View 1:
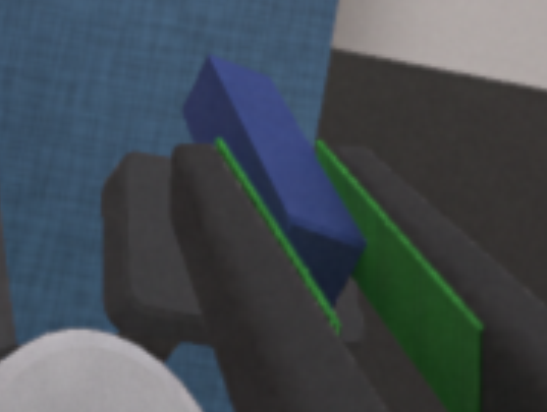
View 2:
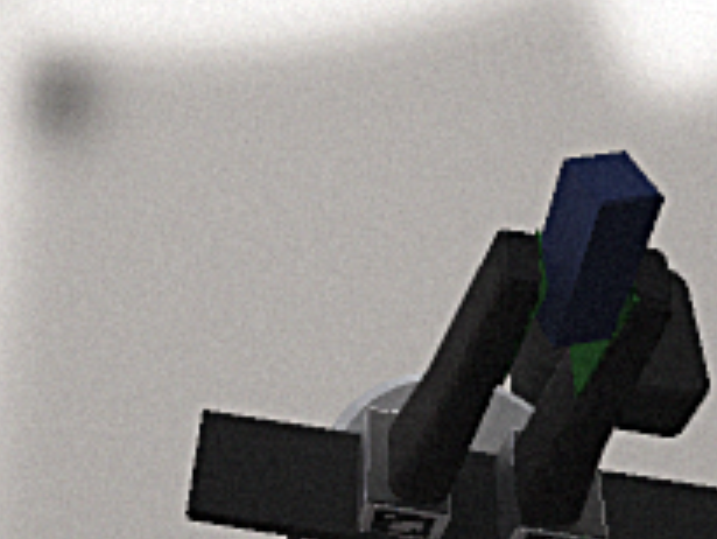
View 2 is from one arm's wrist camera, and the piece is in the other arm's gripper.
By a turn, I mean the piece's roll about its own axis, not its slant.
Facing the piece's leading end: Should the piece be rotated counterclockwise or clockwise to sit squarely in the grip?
Clockwise
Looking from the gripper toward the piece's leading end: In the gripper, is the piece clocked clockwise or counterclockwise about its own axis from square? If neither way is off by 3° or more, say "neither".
Clockwise
